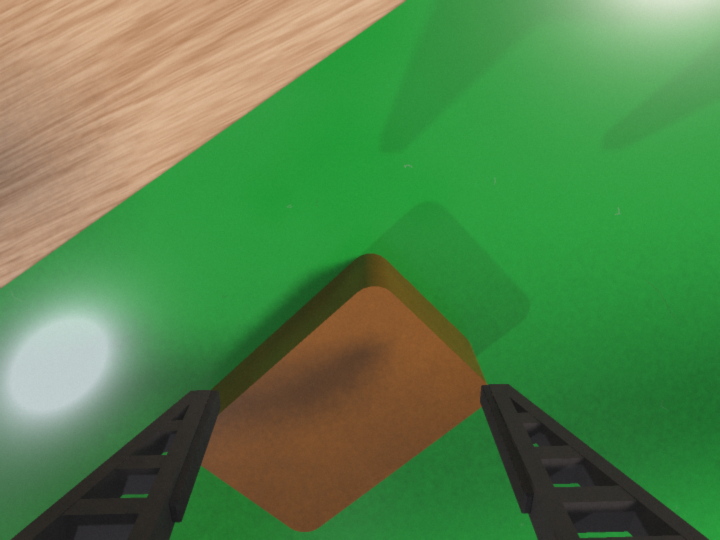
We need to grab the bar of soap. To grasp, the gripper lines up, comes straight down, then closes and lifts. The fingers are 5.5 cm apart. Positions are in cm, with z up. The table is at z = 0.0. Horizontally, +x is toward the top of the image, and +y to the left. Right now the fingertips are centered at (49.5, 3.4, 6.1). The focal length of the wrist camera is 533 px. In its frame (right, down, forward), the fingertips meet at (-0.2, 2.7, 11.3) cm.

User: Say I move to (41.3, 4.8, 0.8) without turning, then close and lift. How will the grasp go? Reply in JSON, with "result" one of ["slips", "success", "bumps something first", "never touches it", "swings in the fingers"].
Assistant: {"result": "slips"}
